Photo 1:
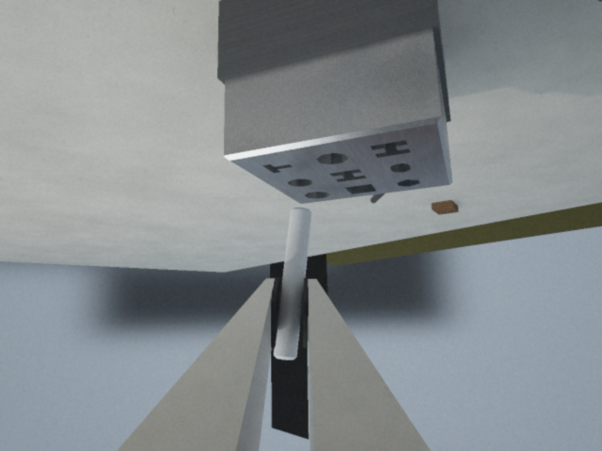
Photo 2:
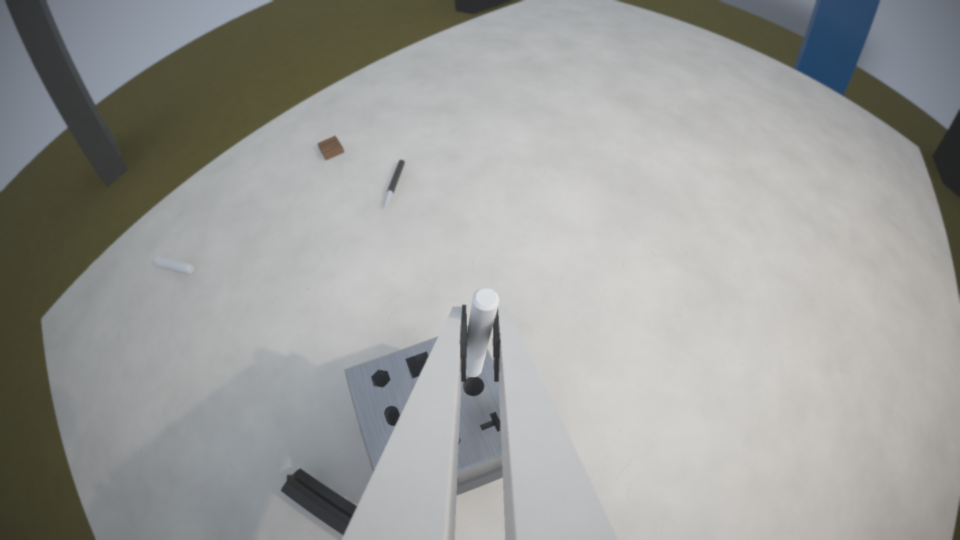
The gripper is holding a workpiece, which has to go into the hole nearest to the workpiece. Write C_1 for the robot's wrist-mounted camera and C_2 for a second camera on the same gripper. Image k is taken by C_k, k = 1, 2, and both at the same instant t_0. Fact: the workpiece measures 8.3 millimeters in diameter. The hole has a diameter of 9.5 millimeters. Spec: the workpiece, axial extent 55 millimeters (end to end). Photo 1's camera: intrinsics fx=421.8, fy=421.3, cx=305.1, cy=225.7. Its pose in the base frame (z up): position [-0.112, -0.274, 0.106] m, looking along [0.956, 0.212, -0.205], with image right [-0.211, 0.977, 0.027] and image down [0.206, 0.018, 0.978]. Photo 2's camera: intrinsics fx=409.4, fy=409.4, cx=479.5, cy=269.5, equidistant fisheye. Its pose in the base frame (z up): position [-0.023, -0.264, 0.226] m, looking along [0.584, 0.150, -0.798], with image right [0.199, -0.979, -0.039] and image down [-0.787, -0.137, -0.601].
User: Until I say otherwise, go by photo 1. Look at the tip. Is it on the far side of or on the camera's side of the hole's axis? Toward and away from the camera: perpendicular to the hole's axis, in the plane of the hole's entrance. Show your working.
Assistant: Photo 1: tip at (301, 209), hole at (300, 182)
Photo 2: tip at (472, 369), hole at (473, 386)
Let g be the gap along the axis, d the offset away from photo 1's camera, and s the offset to the right in photo 1
s ≈ 0.2 mm
In photo 1 it looks 10.1 mm out along the axis: 0.95 g + 0.3 d = 10.1
In photo 2 it looks 7.3 mm out along the axis: 0.36 g + 0.93 d + 0.13 s = 7.3
Solving: g = 9.3 mm, d = 4.2 mm
Final answer: far side
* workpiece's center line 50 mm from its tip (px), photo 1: (286, 342)
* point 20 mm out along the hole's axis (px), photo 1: (301, 234)
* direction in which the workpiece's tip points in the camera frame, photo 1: [0.11, -0.97, 0.20]
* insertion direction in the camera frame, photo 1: [-0.03, -0.98, 0.21]
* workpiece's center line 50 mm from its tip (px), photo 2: (484, 306)
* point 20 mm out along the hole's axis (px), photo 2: (470, 368)
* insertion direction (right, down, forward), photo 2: [0.04, 0.60, 0.80]
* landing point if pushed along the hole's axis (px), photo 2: (473, 377)
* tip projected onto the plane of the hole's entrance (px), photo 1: (300, 186)

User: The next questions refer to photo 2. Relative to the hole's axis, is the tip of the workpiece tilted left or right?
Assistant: left

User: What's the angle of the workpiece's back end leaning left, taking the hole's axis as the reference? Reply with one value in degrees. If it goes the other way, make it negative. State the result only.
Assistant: -7

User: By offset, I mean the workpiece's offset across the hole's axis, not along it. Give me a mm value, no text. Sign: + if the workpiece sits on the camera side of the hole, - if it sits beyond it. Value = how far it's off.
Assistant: -4.2
